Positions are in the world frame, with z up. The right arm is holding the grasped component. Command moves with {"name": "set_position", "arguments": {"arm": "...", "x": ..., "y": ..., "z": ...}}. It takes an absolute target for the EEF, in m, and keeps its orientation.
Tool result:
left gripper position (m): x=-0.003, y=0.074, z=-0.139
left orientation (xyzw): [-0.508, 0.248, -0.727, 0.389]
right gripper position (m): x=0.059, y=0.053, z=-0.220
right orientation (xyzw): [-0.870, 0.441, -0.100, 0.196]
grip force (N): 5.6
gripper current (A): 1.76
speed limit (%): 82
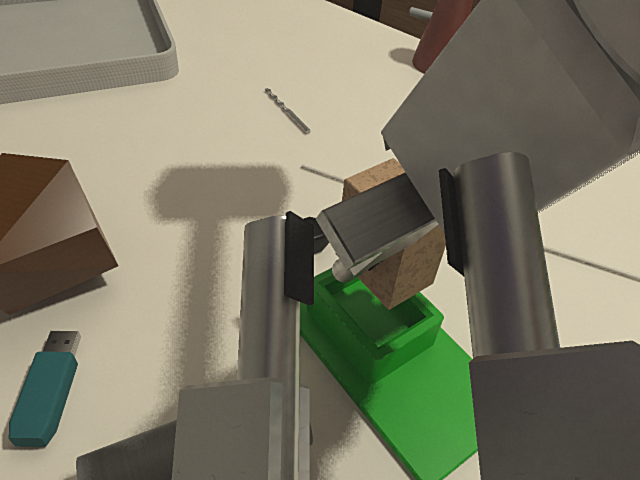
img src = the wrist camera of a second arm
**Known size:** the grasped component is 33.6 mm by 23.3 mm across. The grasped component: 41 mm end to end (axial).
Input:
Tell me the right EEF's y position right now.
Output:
0.053

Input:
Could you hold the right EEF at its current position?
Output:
{"name": "set_position", "arguments": {"arm": "right", "x": 0.059, "y": 0.053, "z": -0.220}}

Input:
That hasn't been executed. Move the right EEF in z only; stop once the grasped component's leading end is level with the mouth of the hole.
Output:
{"name": "set_position", "arguments": {"arm": "right", "x": 0.059, "y": 0.053, "z": -0.240}}
